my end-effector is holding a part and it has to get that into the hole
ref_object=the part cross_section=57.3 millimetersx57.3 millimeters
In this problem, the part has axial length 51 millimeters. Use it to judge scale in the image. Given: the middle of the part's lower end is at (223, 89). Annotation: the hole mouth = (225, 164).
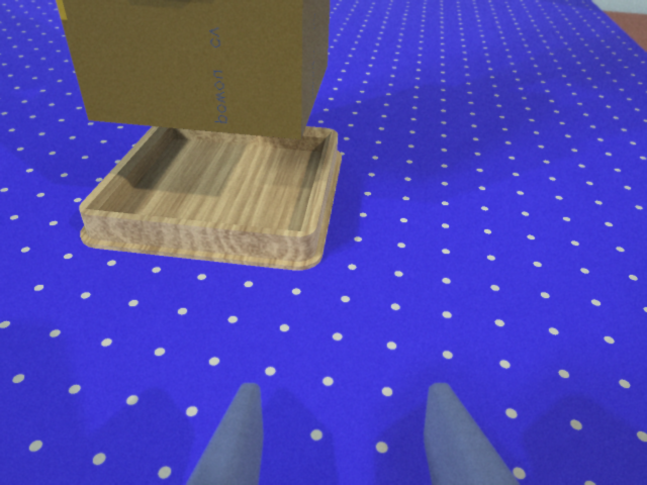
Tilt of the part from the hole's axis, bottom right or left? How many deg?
0°
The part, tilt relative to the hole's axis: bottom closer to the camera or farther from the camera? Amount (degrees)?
0°
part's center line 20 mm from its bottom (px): (217, 20)
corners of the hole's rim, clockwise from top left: (170, 119), (326, 133), (300, 227), (95, 205)
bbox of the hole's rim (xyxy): [95, 119, 326, 227]
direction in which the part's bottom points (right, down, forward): [-0.04, 0.79, 0.62]
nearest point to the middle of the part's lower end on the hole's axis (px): (217, 88)
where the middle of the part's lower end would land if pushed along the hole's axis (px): (230, 165)
